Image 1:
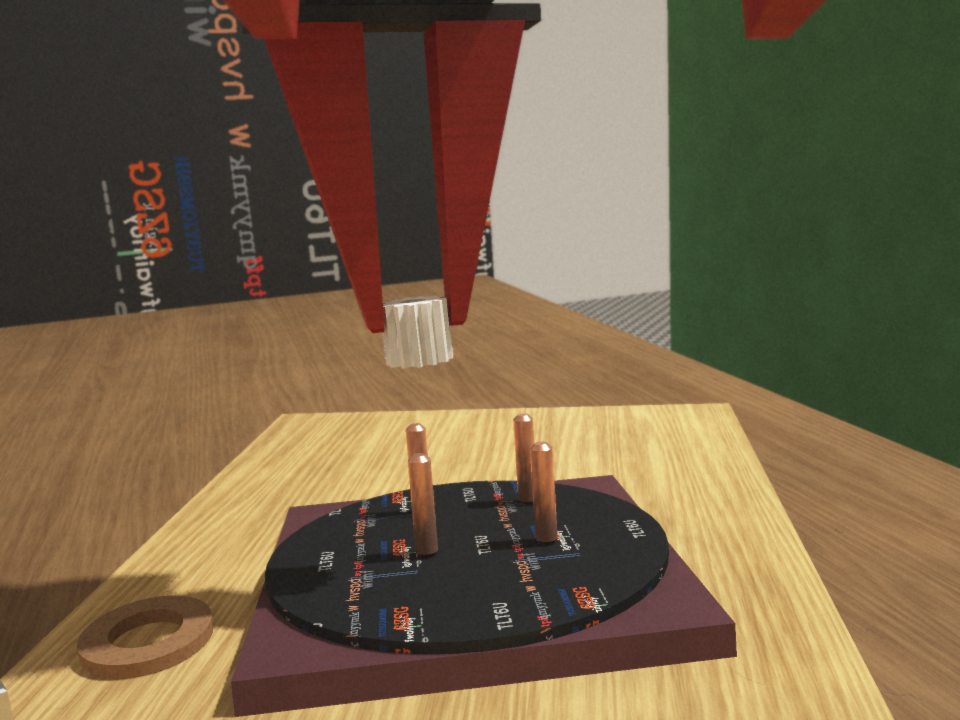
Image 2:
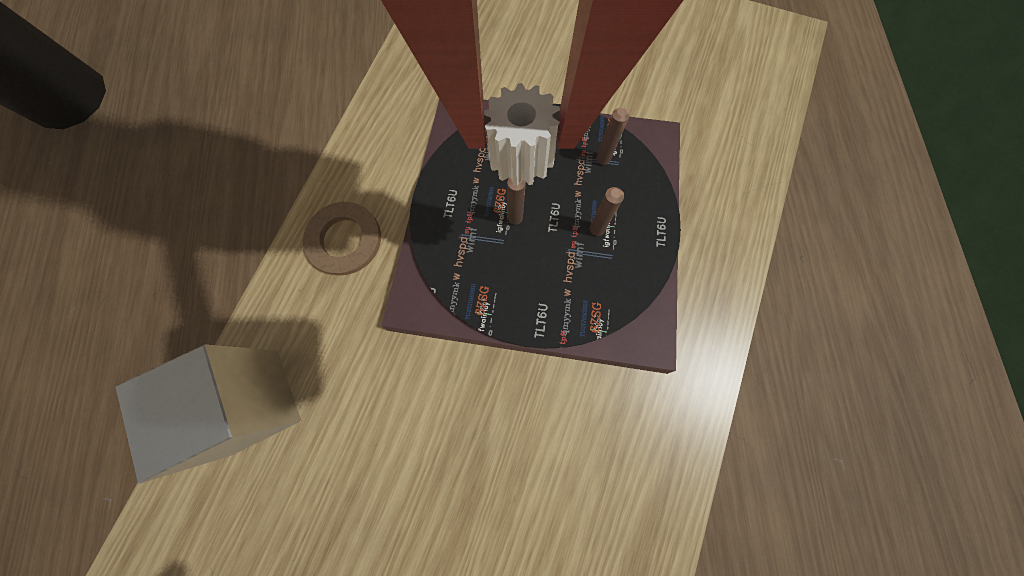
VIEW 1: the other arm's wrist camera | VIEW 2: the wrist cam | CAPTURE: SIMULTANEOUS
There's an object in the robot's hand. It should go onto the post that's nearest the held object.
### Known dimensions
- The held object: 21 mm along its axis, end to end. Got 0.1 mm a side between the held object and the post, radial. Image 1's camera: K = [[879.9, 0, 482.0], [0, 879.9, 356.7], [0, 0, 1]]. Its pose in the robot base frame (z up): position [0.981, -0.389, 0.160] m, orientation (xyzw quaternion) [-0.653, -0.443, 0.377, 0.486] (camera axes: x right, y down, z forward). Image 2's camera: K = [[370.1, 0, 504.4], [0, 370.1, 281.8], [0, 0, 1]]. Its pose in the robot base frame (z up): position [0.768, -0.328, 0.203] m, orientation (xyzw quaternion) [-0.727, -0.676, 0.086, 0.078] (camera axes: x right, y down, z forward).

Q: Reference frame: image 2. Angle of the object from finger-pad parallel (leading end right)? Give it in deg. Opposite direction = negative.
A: 3
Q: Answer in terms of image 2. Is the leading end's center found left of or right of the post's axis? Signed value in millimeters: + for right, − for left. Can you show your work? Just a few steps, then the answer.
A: Leading end at (521, 157), post at (516, 180)
Gap along the axis ≈ 37.4 mm
Pushed straight on, it lands at (518, 209)
Its miss has a component of 3.4 px right
Scale that way ≈ 2.21 px/mm
Offset = 3.4 / 2.21 = 1.5 mm
Final answer: 1.5
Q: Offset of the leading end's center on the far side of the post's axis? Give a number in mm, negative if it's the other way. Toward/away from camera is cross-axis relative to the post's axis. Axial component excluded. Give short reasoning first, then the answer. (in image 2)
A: Image 2: leading end at (521, 157), post at (516, 180)
Image 1: leading end at (419, 360), post at (418, 454)
Let g be the gap along the axis, d the offset away from image 2's camera, and s the offset to the right in image 2
s ≈ 1.5 mm
In image 2 it looks 7.9 mm out along the axis: 0.54 g + 0.84 d - 0.01 s = 7.9
In image 1 it looks 31.9 mm out along the axis: 0.96 g + 0.28 d + 0.03 s = 31.9
Solving: g = 37.5 mm, d = -14.7 mm
Final answer: -14.7
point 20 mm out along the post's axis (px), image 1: (414, 401)
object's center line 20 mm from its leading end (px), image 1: (413, 303)
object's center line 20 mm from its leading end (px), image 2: (521, 116)
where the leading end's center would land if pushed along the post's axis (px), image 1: (428, 465)
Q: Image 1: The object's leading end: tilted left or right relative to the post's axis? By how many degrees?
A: right, 2°
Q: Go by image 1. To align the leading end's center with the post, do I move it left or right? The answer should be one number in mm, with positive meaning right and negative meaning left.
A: -3.2
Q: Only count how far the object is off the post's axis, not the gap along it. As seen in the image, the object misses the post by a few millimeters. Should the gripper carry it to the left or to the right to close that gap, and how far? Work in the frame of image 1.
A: To the left, 3.2 mm
